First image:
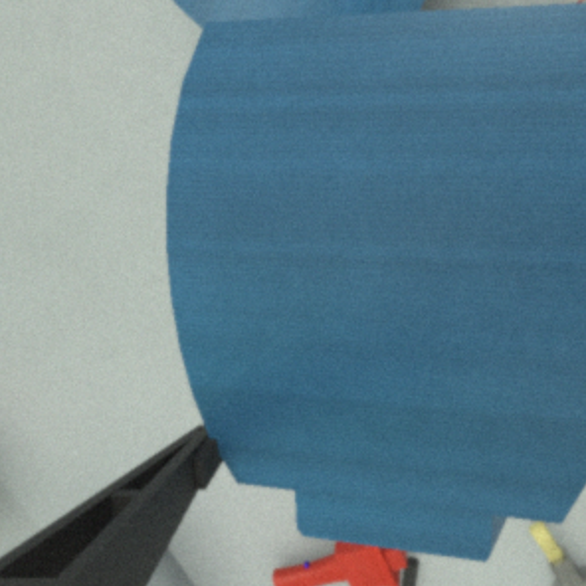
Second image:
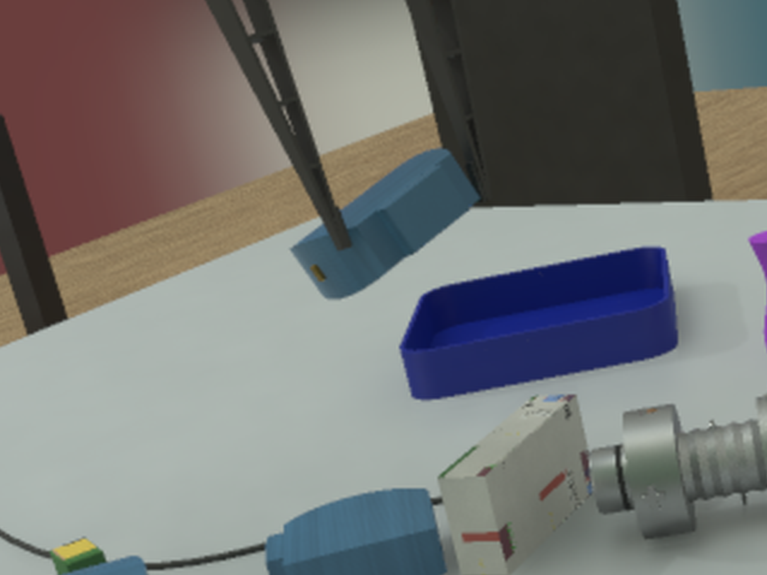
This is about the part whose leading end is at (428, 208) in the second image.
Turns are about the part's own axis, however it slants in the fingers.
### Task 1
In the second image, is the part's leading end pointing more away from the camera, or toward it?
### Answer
Toward

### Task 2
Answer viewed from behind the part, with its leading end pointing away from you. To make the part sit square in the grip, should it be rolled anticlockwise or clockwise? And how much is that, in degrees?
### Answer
Anticlockwise, 17°
